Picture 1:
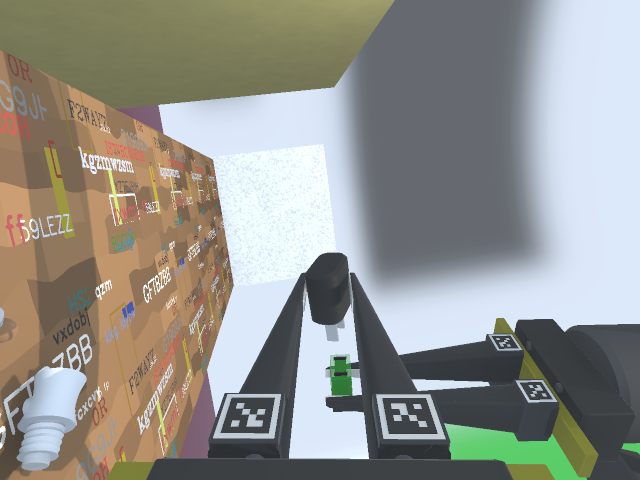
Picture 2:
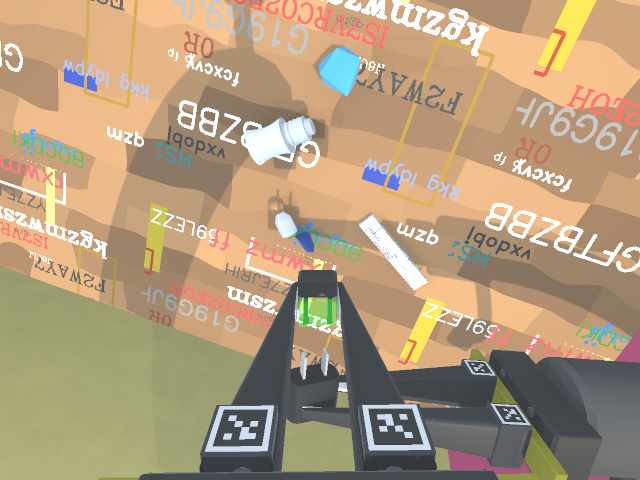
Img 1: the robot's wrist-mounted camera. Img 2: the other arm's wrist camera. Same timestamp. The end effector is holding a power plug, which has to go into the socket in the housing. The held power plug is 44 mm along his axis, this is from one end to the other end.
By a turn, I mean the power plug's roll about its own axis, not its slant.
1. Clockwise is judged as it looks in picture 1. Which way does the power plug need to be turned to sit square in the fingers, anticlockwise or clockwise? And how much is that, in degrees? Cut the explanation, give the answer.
anticlockwise, 18°
